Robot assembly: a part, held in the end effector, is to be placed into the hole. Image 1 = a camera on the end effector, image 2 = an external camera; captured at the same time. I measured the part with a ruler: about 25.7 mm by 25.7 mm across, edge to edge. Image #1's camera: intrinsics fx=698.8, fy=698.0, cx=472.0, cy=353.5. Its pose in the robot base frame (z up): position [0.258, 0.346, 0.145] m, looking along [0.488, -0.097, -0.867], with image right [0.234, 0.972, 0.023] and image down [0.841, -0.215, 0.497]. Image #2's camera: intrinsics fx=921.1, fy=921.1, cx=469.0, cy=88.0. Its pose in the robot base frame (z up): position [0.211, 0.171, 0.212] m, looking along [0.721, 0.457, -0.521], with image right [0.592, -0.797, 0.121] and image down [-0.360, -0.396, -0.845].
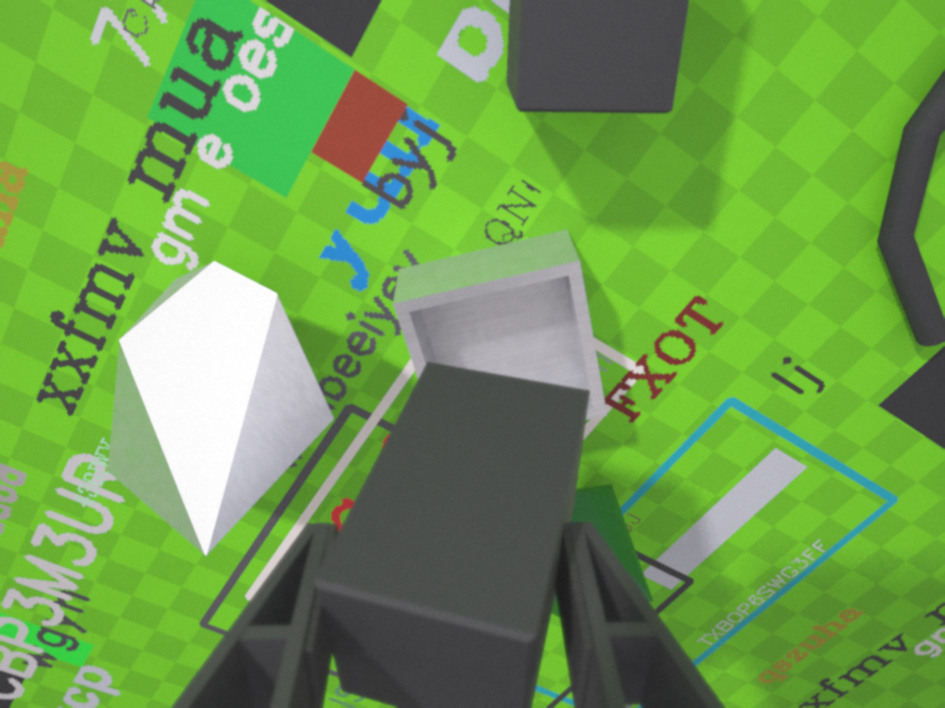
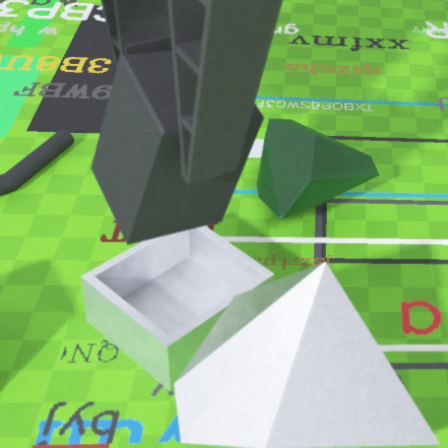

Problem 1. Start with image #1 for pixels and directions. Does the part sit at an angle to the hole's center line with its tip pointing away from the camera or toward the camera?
toward
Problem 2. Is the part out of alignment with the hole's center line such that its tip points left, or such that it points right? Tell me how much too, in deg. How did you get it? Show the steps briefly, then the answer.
Tip at (505, 432)
30 mm back along its center line: (453, 585)
If it were straight, that would be at (520, 570)
The difference has a component of 69.8 px left
At about 7.62 px/mm, that's 69.8 / 7.62 = 9.2 mm
Its tail end leans asin(9.2 / 30) = 18° that way, so its tip points right
Answer: right, 18°
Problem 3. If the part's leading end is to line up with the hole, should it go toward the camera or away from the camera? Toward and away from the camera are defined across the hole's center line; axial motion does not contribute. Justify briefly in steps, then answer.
Image #1: tip at (505, 432), hole at (505, 362)
Image #2: tip at (156, 196), hole at (179, 275)
Let g be the gap along the axis, d the offset away from image #1's camera, and s the offset to the right in image #1
s ≈ -1.5 mm
In image #1 it looks 11.5 mm out along the axis: 0.51 g + 0.86 d + 0.01 s = 11.5
In image #2 it looks 20.9 mm out along the axis: 0.73 g + 0.34 d + 0.59 s = 20.9
Solving: g = 32.6 mm, d = -6.0 mm
Answer: away
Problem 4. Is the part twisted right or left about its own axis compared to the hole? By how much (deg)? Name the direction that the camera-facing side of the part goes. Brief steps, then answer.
Across its tip, its midline runs from (435, 418) to (578, 446)
Matched to the hole, that would run from (438, 431) to (577, 432)
So it's rolled about 15° right
Answer: right, 15°
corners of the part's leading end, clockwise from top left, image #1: (432, 362), (586, 390), (571, 495), (437, 467)
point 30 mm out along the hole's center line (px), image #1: (516, 449)
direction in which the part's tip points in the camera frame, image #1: [0.27, -0.60, 0.75]
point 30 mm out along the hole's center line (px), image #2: (174, 193)
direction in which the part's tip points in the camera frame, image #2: [-0.41, 0.70, 0.58]
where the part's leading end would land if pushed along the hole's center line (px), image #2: (163, 287)
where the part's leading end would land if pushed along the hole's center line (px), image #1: (495, 337)
